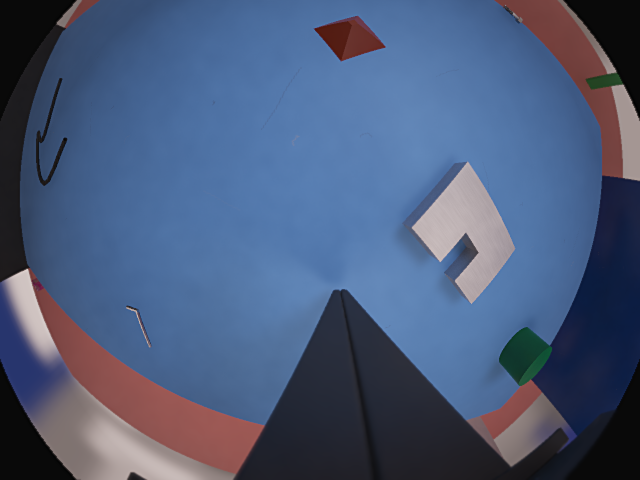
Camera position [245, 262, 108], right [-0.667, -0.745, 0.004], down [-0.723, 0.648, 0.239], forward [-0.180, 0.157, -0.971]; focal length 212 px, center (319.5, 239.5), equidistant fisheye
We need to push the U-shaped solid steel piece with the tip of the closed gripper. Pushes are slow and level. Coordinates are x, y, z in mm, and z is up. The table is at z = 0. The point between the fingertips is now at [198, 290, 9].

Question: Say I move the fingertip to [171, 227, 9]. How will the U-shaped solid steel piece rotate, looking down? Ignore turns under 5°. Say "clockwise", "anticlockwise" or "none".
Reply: none

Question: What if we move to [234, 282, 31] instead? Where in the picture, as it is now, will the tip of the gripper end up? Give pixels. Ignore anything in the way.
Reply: [301, 246]

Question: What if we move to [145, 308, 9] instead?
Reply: [368, 359]

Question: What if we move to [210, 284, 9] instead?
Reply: [333, 271]

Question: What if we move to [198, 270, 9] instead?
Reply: [368, 270]
